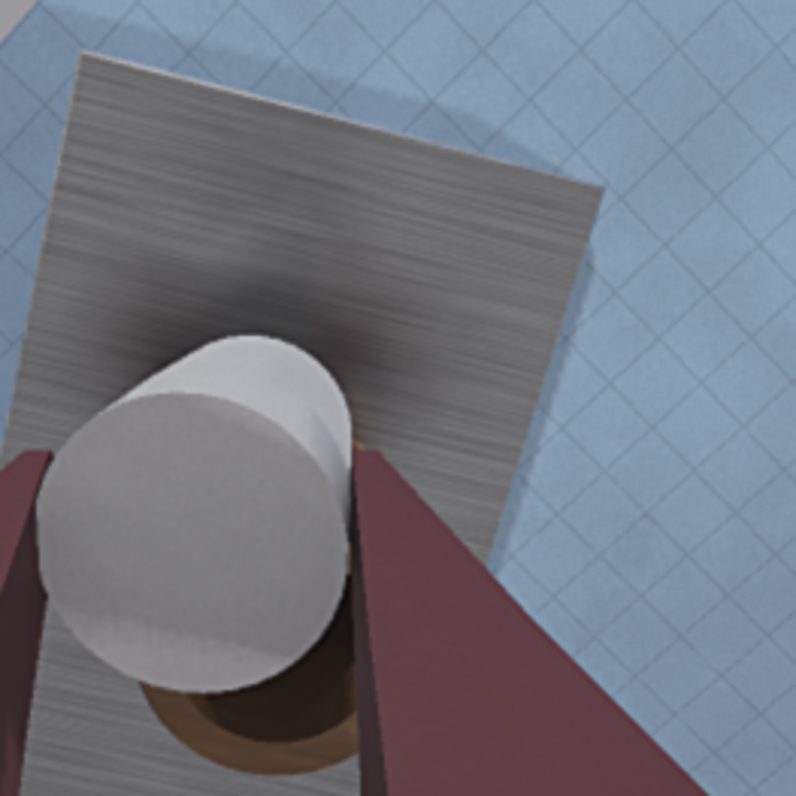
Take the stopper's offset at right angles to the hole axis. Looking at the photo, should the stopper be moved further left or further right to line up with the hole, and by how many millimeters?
Further right, 5 mm
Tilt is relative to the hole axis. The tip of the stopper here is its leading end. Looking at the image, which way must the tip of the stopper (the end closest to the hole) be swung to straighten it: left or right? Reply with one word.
left
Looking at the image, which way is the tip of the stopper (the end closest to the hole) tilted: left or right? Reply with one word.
right
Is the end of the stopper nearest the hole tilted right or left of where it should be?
right
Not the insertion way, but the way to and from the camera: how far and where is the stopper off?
33 mm too close to the camera
